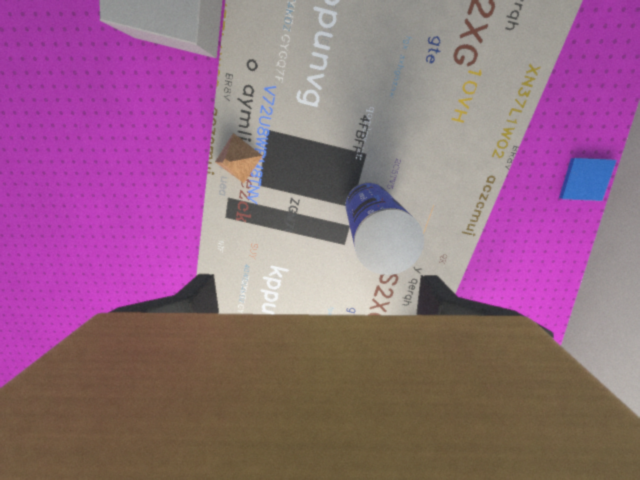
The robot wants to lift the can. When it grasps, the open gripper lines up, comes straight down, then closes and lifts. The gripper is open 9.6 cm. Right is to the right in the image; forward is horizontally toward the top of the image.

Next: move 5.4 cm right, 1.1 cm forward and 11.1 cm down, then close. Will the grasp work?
Yes

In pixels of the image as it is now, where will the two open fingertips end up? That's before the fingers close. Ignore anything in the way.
(329, 214) and (448, 214)

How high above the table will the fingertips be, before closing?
11.4 cm
